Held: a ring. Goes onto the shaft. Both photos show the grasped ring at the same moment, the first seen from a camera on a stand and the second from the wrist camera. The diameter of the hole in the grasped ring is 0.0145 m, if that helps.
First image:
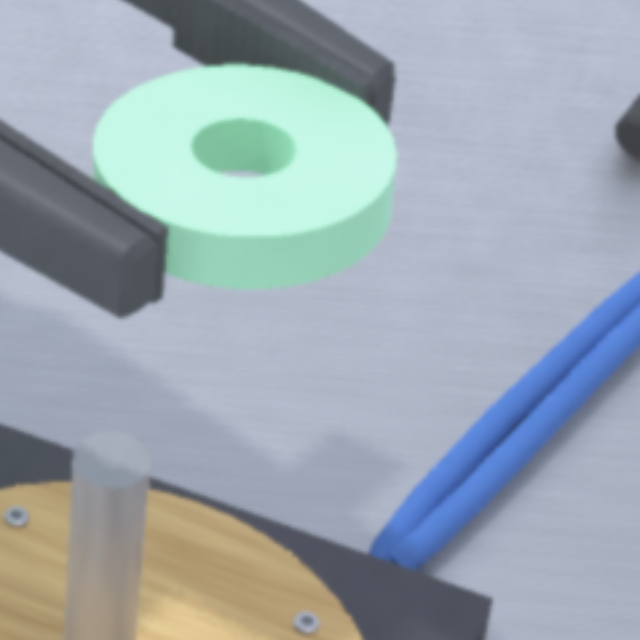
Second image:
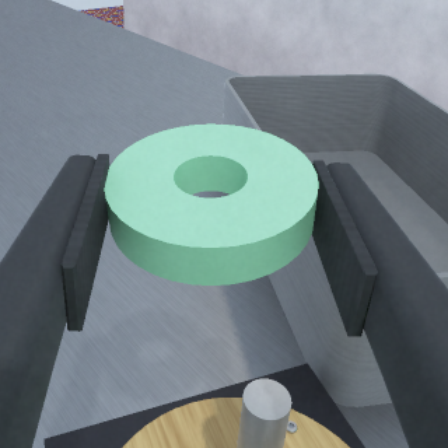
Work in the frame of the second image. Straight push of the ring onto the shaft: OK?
Not yet. Tilt the ring's tail end 3° to the right and 6° further from the camera, pivoting on its bottom. Shift the ring 16.5 mm to the right and 4.8 mm nearer to the camera. Then guide it straight on.
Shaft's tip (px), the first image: (111, 459)
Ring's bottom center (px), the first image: (241, 200)
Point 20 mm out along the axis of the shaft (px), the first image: (117, 364)
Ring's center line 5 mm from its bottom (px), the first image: (242, 171)
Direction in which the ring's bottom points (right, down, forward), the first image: [0.05, 0.84, 0.54]
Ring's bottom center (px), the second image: (210, 211)
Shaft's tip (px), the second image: (267, 398)
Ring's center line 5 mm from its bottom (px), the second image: (210, 192)
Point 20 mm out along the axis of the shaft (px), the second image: (276, 336)
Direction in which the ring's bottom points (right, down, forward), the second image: [0.02, 0.83, 0.56]
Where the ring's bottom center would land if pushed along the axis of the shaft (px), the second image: (200, 371)
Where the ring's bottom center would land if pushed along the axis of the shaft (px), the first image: (218, 432)
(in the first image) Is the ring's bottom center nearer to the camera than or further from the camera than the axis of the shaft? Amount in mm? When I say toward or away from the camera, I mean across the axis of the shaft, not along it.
Further, 7.6 mm
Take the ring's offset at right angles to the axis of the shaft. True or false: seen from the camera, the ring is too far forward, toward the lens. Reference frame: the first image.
False
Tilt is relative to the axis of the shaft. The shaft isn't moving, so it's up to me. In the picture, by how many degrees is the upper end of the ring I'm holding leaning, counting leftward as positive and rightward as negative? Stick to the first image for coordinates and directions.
2°
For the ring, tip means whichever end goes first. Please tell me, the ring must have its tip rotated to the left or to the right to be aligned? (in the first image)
To the left.
